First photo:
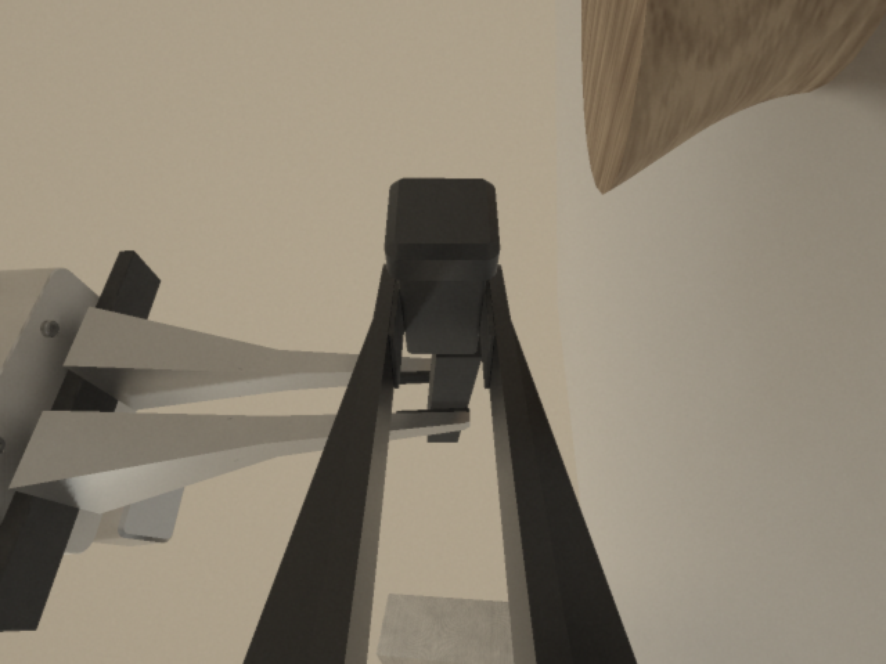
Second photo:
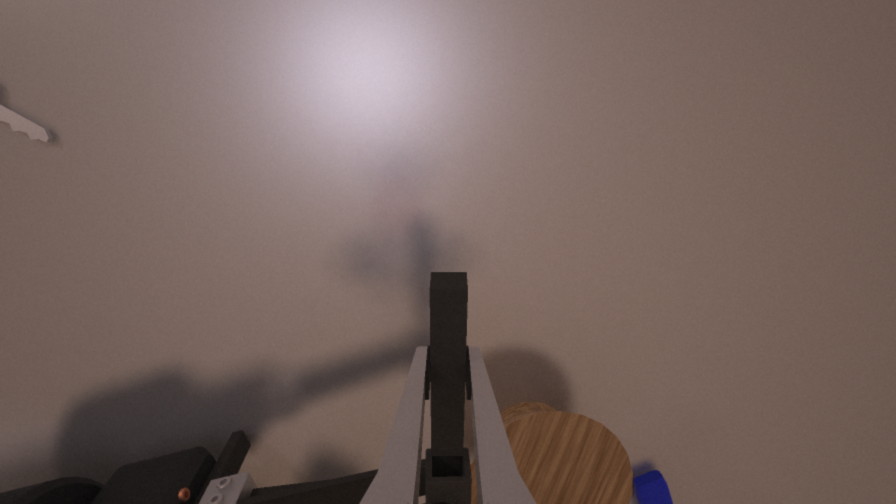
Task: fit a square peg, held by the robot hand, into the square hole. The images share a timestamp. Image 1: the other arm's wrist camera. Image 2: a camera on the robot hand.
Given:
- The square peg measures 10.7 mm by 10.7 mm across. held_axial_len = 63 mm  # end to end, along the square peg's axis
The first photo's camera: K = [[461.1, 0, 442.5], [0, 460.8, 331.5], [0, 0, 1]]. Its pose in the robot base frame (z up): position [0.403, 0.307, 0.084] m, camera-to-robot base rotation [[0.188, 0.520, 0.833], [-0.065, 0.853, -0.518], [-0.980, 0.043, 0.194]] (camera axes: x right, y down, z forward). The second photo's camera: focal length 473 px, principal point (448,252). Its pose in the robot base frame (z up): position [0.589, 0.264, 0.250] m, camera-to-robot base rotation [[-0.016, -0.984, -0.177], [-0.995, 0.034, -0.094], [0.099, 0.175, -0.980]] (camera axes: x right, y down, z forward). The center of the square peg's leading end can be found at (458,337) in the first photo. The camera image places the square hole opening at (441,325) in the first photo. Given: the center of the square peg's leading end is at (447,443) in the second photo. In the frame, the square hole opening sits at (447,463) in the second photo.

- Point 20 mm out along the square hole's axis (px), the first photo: (441,365)
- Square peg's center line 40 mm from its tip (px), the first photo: (446,402)
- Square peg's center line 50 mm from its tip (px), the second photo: (448,320)
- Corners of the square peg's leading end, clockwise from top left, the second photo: (432,431), (462,431), (463,456), (431,455)
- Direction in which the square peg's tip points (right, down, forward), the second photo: [-0.01, 0.91, 0.42]
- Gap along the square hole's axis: 5 mm
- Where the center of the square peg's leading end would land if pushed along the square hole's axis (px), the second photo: (447,455)
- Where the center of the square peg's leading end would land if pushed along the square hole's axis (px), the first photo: (458,325)

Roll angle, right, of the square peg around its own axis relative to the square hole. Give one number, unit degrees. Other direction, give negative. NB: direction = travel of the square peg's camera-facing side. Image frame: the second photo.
-2

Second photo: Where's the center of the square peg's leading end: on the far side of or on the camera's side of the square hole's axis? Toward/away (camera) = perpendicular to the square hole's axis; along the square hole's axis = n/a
Far side

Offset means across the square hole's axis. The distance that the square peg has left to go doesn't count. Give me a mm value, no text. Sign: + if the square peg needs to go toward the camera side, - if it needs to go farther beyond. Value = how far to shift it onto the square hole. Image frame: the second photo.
4

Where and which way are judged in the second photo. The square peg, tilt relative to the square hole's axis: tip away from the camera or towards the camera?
Away

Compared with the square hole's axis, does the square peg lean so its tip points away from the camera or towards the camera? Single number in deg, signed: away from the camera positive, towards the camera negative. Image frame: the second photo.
3

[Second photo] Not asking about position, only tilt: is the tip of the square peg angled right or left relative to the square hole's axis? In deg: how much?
0 degrees

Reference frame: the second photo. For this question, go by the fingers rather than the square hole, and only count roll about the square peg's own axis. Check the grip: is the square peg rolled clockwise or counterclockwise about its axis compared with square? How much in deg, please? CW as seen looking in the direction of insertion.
0 degrees
